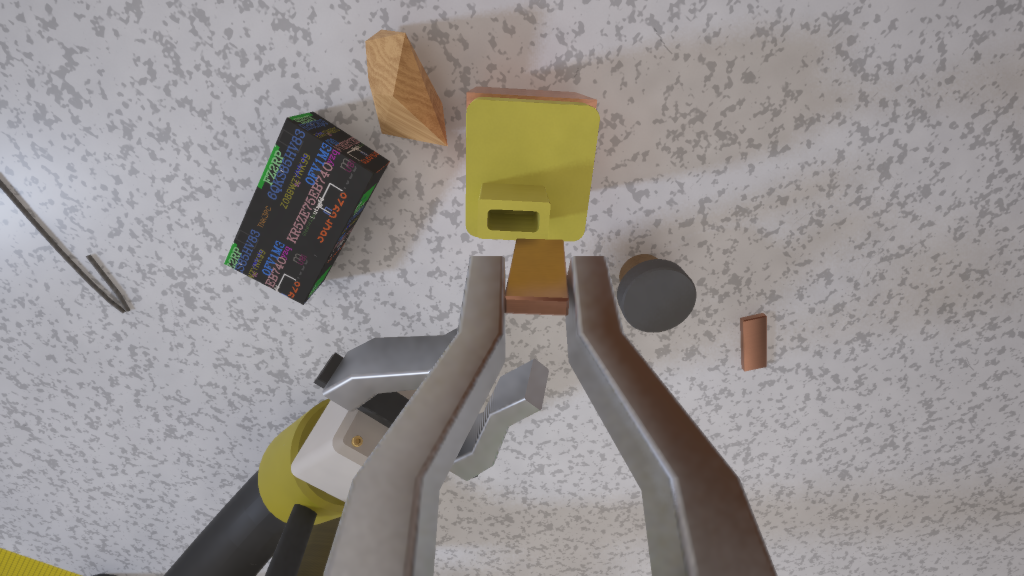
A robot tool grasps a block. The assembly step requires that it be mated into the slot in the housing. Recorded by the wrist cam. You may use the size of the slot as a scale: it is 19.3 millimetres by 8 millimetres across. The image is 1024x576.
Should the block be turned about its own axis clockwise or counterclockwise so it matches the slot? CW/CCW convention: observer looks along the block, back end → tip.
Clockwise
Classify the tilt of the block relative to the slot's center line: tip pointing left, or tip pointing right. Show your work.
Tip at (539, 245)
30 mm back along its center line: (537, 281)
If it were straight, that would be at (546, 284)
The difference has a component of 8.8 px left
At about 3.54 px/mm, that's 8.8 / 3.54 = 2.5 mm
Its back end leans asin(2.5 / 30) = 5° that way, so its tip points right
So: Right
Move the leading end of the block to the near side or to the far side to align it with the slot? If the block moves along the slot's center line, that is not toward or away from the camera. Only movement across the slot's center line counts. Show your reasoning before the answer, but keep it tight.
Tip at (539, 245), slot at (513, 220)
Gap along the axis ≈ 13.1 mm
Pushed straight in, it lands at (537, 232)
Its miss has a component of 14.5 px to the far side
Scale that way ≈ 2.58 px/mm
Offset = 14.5 / 2.58 = 5.6 mm
So: Near side
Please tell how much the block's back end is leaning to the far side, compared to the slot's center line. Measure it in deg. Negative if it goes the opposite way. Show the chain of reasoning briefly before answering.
Tip at (539, 245)
30 mm back along its center line: (537, 281)
If it were straight, that would be at (546, 284)
The difference has a component of 3.6 px to the near side
At about 3.16 px/mm, that's 3.6 / 3.16 = 1.1 mm
Its back end leans asin(1.1 / 30) = 2° that way, so its tip points to the far side
So: -2
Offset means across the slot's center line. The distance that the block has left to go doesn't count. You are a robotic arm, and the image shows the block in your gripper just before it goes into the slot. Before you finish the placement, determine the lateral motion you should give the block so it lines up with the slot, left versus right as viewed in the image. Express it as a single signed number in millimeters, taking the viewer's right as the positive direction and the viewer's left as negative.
-8.3 mm
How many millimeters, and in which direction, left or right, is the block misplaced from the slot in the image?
8.3 mm, right
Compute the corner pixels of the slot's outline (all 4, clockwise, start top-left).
(487, 209), (540, 211), (538, 232), (486, 230)
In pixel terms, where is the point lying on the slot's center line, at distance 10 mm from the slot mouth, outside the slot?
(513, 230)
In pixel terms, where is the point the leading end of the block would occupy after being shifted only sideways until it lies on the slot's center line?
(513, 233)
